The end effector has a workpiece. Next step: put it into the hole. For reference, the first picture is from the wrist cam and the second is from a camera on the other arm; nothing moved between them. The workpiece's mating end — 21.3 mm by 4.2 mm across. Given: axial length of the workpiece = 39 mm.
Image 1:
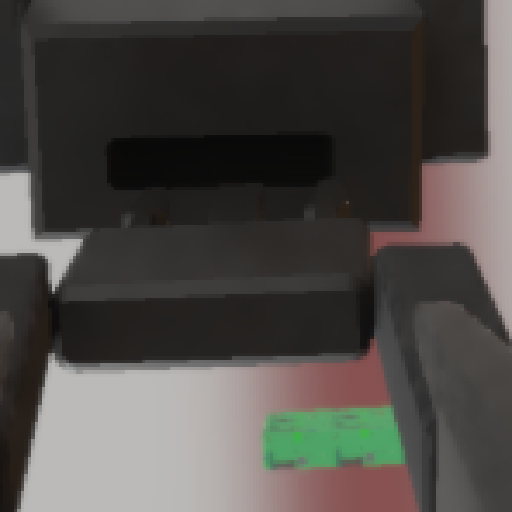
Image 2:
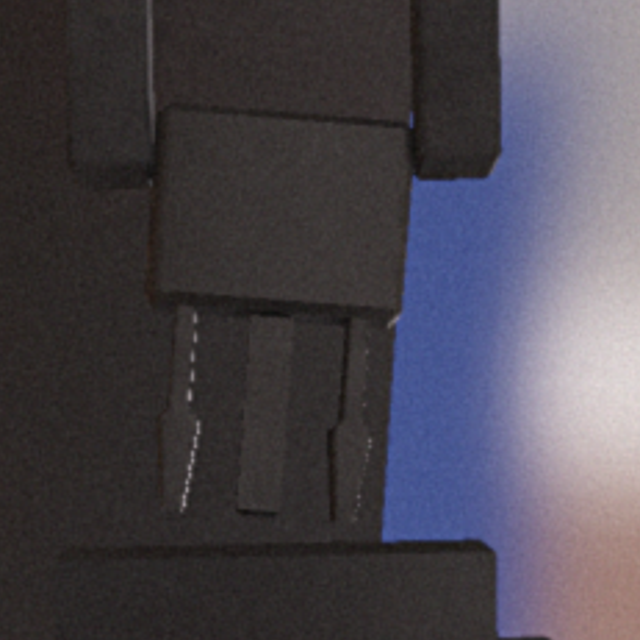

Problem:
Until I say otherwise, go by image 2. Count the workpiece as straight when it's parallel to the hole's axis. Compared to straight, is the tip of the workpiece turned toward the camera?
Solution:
No
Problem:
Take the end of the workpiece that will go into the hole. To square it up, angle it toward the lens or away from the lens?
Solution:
Toward the lens
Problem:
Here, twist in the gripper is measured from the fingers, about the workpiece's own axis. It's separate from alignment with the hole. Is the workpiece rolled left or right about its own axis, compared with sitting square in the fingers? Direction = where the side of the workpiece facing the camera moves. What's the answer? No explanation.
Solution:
right
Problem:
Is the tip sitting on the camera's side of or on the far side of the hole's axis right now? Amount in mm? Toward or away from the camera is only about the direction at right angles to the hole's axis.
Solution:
far side, 3 mm
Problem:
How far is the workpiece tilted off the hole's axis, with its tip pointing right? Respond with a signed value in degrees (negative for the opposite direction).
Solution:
-5.4
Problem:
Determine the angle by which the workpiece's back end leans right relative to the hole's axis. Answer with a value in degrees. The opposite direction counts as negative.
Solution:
+5.4
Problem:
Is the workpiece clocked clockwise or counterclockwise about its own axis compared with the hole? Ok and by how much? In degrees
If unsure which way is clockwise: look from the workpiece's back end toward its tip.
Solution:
counterclockwise, 2.9 degrees
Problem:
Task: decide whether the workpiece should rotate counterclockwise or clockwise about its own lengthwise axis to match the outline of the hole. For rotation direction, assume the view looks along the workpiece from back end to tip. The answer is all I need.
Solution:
clockwise
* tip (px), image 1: [243, 204]
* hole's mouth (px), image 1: [220, 161]
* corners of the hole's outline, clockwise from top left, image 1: [105, 138], [334, 132], [334, 185], [107, 190]
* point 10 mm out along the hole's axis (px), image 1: [221, 189]
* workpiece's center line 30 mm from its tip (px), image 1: [217, 295]
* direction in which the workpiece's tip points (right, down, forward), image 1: [0.09, -0.30, 0.95]
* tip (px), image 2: [257, 516]
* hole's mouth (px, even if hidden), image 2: [279, 551]
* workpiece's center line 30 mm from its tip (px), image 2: [279, 210]
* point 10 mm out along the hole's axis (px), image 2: [277, 448]
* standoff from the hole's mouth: 4 mm
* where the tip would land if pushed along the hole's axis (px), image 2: [257, 553]
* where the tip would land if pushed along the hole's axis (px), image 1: [242, 193]
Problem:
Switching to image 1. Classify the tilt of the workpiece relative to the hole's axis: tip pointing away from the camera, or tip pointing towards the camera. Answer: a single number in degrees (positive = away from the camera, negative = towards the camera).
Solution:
+2.2
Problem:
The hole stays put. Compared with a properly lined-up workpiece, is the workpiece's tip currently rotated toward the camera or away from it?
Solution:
The tip is rotated 2.2° away from the camera.
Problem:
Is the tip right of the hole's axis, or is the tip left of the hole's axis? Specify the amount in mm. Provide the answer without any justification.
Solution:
right, 2 mm
